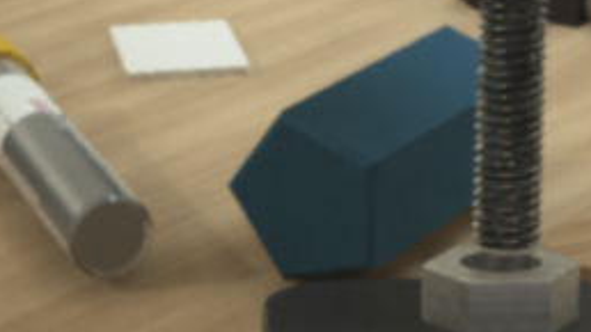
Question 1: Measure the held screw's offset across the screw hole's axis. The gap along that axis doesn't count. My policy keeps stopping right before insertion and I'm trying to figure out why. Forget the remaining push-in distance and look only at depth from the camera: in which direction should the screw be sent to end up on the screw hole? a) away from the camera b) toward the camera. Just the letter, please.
a

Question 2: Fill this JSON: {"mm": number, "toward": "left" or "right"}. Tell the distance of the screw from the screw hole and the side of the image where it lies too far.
{"mm": 1, "toward": "right"}

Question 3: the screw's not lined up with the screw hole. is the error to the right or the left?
to the right

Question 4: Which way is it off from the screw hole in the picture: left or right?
Right
